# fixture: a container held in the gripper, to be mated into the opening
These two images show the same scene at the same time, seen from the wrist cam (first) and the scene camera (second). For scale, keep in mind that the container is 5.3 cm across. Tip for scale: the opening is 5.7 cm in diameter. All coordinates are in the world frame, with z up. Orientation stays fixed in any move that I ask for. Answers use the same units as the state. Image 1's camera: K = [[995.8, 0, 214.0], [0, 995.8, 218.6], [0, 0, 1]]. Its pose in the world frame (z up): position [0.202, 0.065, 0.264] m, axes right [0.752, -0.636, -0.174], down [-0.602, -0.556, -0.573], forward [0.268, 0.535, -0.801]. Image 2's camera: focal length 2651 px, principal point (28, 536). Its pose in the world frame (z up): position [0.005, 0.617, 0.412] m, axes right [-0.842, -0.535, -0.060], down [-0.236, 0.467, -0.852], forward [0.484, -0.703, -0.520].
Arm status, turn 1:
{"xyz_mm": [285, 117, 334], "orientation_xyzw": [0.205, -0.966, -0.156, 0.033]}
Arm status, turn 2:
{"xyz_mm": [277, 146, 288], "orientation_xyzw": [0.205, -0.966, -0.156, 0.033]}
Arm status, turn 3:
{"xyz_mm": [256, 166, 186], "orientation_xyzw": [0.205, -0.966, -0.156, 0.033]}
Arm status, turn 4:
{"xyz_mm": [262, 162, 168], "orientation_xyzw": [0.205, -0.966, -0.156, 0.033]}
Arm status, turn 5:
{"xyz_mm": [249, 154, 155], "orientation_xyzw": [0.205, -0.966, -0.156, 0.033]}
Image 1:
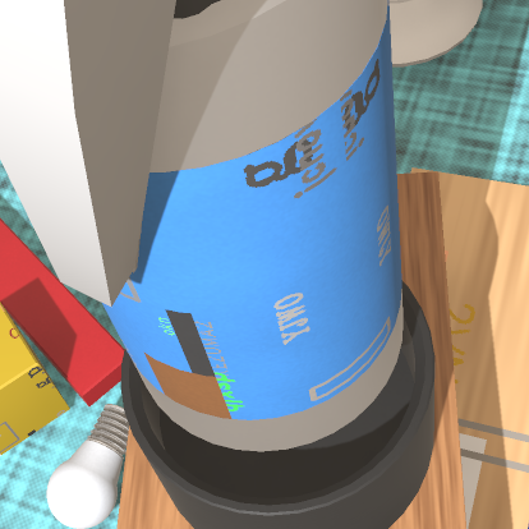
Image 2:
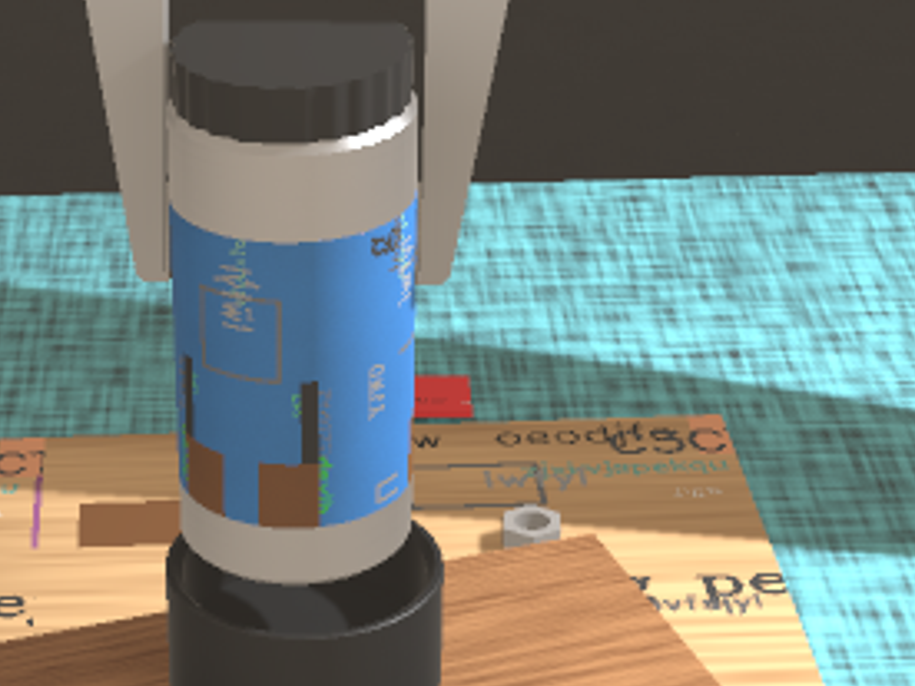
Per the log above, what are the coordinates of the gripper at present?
[249, 154, 155]

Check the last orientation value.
[0.205, -0.966, -0.156, 0.033]

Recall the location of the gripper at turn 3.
[256, 166, 186]
